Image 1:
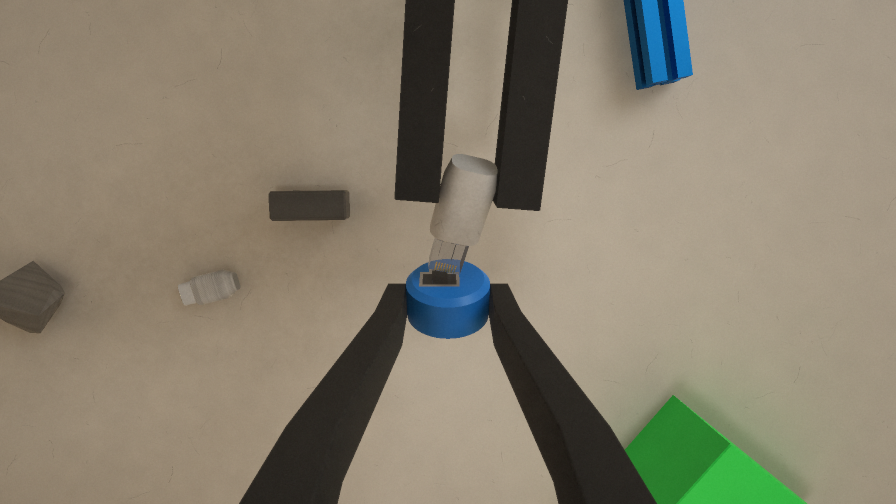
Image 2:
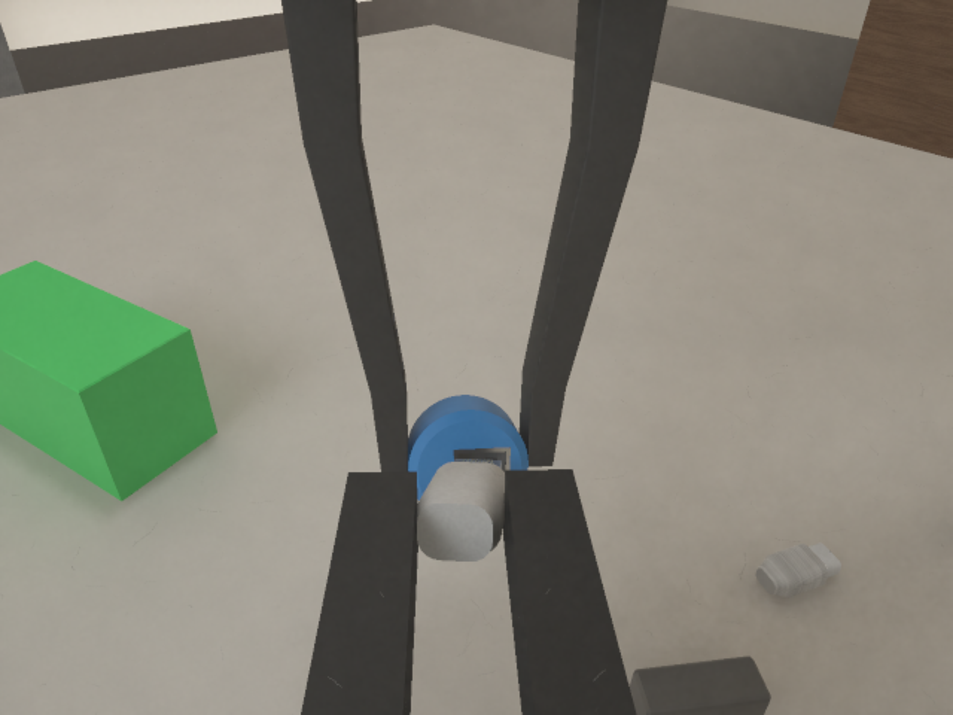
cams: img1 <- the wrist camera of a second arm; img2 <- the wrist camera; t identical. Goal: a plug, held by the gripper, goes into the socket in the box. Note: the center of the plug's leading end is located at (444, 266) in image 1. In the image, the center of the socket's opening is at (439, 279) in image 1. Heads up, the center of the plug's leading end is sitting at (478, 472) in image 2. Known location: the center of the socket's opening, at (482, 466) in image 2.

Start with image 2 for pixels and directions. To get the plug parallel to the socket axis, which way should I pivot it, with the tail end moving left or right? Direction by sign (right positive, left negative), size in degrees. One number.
11

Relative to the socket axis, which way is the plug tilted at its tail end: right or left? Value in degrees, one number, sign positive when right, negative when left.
-11

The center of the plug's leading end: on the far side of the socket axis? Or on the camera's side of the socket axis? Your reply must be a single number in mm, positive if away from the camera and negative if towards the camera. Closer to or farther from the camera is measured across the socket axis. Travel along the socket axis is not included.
-1.4

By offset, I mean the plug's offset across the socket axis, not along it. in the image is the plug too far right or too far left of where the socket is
too far left

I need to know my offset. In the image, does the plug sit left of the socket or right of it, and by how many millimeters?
Left of it, 1.4 mm

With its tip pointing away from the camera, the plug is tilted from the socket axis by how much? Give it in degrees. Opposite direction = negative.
10

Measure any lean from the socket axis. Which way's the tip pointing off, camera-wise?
Away from the camera.
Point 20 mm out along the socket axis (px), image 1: (439, 231)
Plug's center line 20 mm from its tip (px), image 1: (457, 221)
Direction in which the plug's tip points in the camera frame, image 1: [-0.24, 0.78, 0.57]
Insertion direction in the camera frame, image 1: [0.00, 0.87, 0.50]
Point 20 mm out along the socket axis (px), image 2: (493, 498)
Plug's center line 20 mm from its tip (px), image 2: (468, 496)
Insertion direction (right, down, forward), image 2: [-0.13, -0.23, 0.97]
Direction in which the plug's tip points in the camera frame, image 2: [0.11, -0.12, 0.99]
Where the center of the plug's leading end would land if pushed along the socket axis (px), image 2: (475, 463)
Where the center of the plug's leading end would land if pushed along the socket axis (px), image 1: (444, 280)

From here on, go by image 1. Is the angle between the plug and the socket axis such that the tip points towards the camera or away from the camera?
Away
